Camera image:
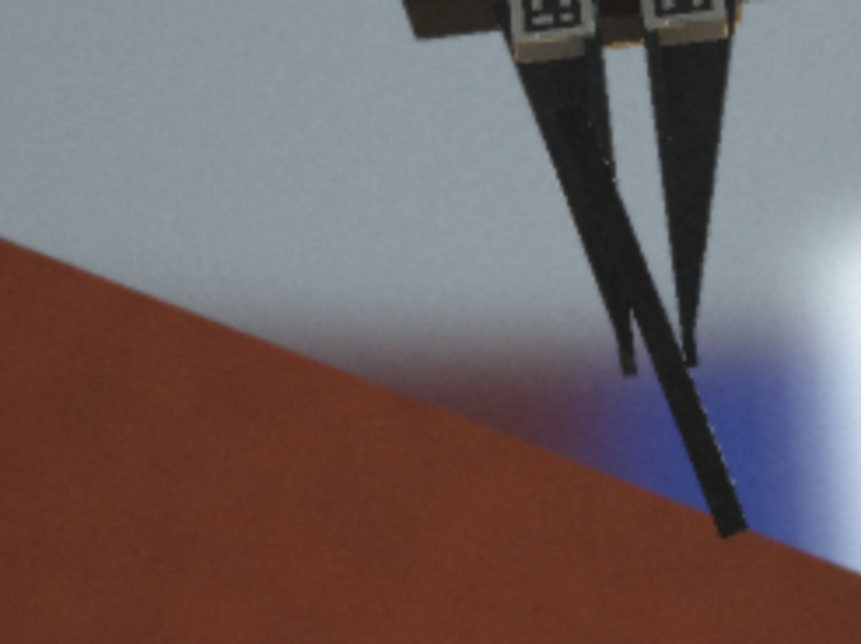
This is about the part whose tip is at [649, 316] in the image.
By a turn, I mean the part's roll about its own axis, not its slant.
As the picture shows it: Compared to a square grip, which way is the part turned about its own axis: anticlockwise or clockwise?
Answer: anticlockwise
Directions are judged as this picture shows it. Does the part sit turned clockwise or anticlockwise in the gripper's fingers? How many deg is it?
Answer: anticlockwise, 14°
